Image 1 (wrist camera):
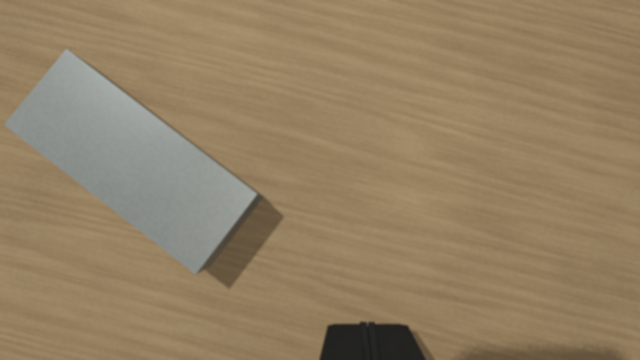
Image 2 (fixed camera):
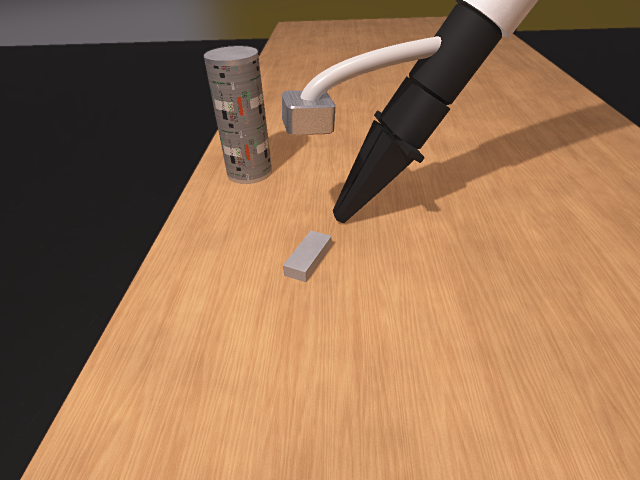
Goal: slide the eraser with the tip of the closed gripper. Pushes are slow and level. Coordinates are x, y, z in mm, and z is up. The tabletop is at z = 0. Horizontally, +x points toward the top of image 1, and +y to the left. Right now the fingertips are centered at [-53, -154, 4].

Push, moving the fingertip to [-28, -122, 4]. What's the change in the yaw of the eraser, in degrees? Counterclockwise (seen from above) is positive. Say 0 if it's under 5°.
0
